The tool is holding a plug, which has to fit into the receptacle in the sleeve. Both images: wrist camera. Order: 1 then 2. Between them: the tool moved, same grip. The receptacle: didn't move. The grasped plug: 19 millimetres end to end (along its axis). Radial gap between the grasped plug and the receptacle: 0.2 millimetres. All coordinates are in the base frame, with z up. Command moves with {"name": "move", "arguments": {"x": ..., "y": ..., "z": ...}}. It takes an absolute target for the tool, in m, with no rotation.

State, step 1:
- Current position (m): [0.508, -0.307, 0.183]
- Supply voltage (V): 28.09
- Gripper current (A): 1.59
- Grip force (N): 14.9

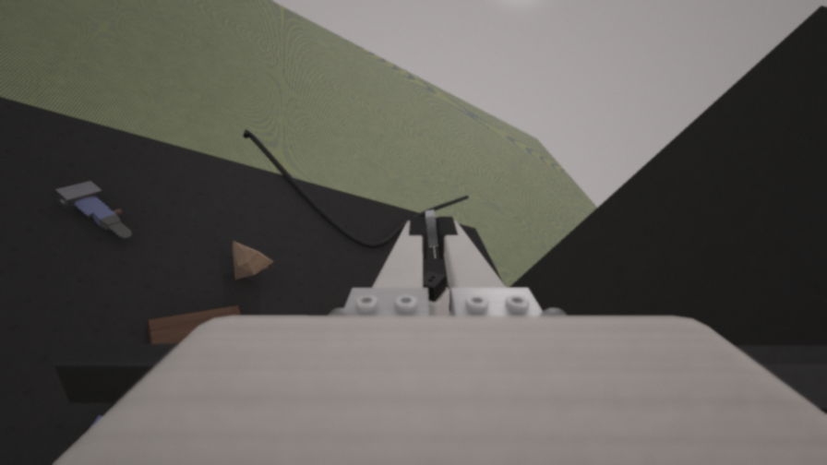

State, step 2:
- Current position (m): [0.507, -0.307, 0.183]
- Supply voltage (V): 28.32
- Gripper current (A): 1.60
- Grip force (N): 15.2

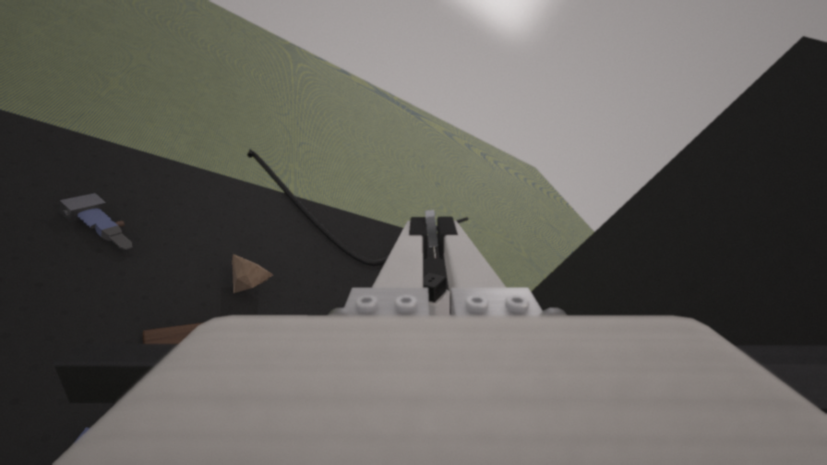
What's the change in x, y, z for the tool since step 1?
[-0.001, 0.000, 0.000]
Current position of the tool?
[0.507, -0.307, 0.183]
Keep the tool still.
{"name": "move", "arguments": {"x": 0.507, "y": -0.307, "z": 0.183}}
